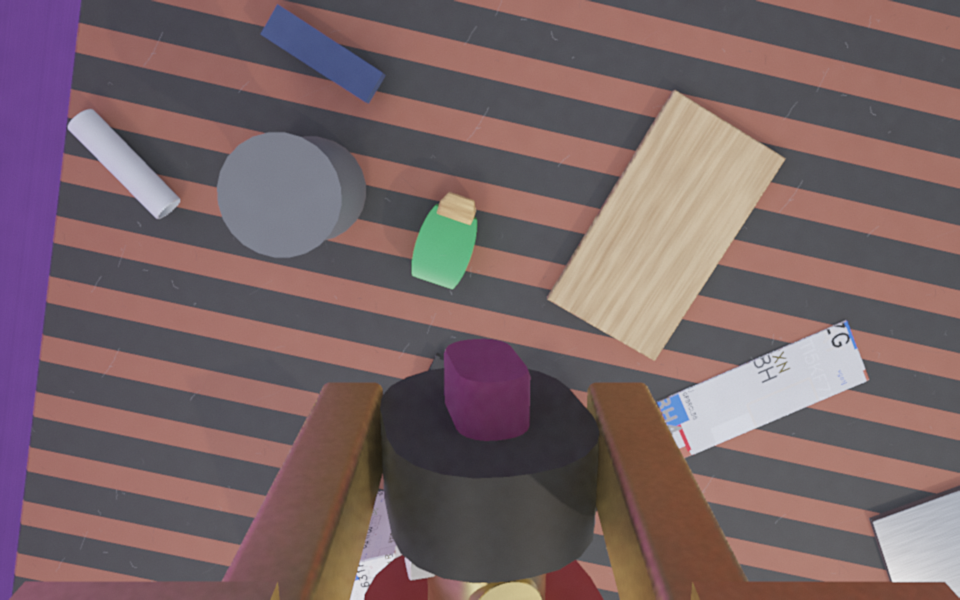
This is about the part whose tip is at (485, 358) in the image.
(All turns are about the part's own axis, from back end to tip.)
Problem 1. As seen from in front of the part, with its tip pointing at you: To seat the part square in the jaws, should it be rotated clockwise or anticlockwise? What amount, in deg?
Clockwise, 14 degrees
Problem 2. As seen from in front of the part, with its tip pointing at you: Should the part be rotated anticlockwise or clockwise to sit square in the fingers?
Clockwise
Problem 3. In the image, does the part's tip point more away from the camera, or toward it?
Toward
